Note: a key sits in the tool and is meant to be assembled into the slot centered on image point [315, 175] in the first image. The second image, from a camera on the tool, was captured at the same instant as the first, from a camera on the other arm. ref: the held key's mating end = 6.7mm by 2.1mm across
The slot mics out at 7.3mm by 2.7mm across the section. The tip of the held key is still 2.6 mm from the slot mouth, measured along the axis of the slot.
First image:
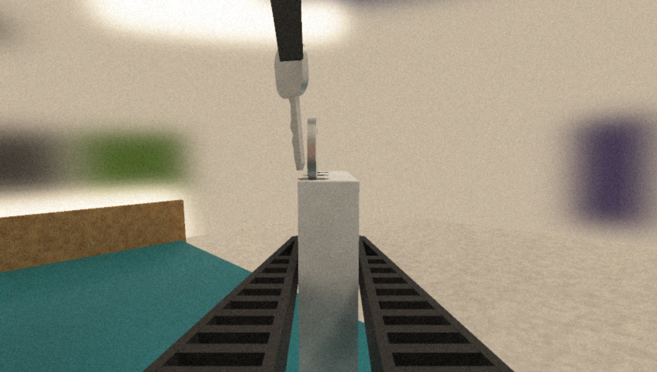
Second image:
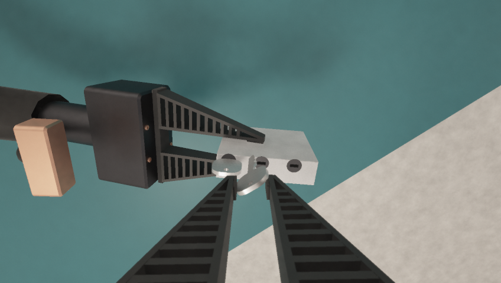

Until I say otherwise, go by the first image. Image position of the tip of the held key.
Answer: (299, 170)

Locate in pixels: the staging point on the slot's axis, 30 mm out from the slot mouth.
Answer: (315, 111)

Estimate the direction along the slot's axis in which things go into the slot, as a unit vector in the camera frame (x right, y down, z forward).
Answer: [0.00, 1.00, 0.09]

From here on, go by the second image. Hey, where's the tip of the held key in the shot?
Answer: (253, 156)

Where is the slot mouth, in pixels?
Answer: (261, 163)

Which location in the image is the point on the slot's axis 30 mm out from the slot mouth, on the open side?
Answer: (262, 181)

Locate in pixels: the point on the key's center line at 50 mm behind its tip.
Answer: (251, 184)

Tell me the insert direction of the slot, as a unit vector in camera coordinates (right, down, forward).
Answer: [0.02, -0.37, 0.93]

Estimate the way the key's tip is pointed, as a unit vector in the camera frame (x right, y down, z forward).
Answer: [0.03, -0.30, 0.95]

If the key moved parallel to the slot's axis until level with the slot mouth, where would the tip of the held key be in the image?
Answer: (253, 155)

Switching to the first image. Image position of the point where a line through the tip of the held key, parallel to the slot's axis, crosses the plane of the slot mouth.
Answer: (299, 176)

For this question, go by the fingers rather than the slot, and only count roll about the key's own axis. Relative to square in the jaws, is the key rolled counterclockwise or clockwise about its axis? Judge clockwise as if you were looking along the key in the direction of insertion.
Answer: counterclockwise

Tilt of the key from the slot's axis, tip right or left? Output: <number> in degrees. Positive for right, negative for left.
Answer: 5

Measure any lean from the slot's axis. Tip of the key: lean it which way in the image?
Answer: Left

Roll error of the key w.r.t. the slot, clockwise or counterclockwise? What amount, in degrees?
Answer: Hard to tell from this view: somewhere between 23° counterclockwise and 53° counterclockwise. A closer look or another angle would help.

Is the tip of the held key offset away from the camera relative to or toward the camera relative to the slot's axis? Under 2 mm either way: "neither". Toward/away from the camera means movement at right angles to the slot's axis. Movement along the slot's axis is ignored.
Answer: toward
